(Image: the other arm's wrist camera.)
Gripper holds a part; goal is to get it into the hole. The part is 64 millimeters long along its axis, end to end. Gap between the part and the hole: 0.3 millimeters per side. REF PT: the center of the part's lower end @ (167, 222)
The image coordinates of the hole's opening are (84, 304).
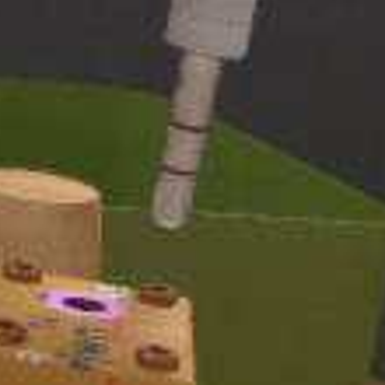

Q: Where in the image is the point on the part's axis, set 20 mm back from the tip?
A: (192, 106)
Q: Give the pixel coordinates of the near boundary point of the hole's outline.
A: (82, 311)
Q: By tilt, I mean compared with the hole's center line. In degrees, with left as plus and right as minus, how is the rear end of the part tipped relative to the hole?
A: -2.4°
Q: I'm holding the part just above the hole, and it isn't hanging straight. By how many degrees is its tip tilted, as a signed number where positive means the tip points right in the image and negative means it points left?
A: -2.4°
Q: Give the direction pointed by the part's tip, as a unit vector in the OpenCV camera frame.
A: [-0.13, 0.93, 0.36]
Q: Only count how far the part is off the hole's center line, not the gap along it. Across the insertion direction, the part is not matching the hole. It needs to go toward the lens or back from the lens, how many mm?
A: Toward the lens, 27.8 mm.
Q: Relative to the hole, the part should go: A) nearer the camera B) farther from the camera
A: A
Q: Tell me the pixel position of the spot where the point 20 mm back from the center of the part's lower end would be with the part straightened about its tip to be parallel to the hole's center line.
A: (187, 103)
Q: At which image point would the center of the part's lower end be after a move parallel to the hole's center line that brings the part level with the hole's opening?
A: (159, 270)
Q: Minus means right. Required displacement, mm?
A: 10.7 mm
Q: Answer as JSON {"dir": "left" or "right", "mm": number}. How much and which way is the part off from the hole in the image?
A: {"dir": "right", "mm": 10.7}
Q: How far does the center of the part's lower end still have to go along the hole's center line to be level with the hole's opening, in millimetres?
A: 8.2 mm
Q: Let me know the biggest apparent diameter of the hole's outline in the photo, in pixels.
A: 46 px
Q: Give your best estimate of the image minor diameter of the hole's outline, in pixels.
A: 13 px
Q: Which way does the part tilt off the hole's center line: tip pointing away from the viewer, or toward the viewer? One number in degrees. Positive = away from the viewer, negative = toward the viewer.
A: 3.9
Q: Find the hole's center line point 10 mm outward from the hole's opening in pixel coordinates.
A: (95, 240)
